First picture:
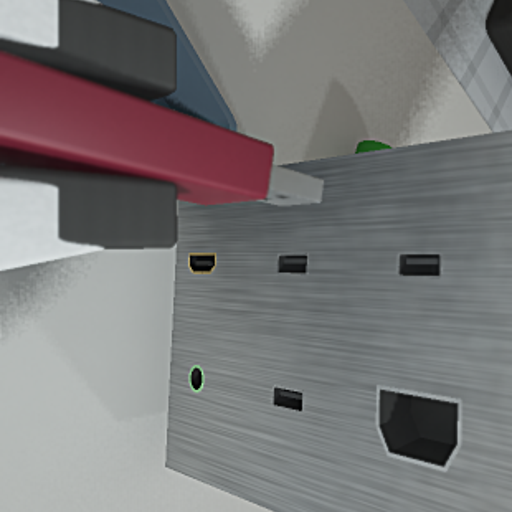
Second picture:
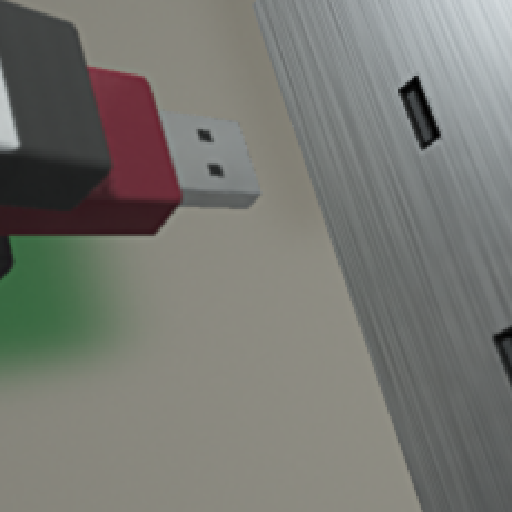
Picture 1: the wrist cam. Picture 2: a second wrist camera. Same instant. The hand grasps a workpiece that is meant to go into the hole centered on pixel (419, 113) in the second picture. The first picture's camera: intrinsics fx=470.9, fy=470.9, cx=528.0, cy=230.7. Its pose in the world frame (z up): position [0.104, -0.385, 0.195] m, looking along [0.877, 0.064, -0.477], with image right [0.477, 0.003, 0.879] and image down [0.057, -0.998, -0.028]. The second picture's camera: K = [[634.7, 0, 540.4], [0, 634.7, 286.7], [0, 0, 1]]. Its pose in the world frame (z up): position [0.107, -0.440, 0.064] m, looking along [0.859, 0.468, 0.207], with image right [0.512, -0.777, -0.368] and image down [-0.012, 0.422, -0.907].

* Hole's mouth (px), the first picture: [419, 265]
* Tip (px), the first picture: [302, 193]
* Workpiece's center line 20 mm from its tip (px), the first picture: [189, 163]
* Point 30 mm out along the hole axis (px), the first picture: [304, 266]
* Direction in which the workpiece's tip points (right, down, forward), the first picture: [0.48, 0.17, 0.86]
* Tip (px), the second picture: [244, 165]
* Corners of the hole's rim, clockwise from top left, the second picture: [397, 90], [417, 74], [441, 136], [421, 152]
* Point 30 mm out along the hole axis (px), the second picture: [262, 61]
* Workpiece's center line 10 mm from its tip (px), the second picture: [169, 158]
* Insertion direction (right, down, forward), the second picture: [0.51, -0.01, 0.86]
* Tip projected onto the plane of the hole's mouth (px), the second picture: [377, 187]
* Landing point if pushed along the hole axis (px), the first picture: [399, 207]
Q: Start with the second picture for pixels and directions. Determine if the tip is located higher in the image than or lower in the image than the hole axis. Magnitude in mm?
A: 14.2 mm lower
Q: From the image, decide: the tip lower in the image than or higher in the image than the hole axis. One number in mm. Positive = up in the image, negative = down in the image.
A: -14.2
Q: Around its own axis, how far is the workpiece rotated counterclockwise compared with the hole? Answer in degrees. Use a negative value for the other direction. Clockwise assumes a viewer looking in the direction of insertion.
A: 0
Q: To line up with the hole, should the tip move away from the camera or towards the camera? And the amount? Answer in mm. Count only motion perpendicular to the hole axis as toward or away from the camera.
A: 6.2 mm towards
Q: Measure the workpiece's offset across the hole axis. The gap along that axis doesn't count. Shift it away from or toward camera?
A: Toward
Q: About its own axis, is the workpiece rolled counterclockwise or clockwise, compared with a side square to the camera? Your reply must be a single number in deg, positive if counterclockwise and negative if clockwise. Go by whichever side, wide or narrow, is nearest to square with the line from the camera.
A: 34
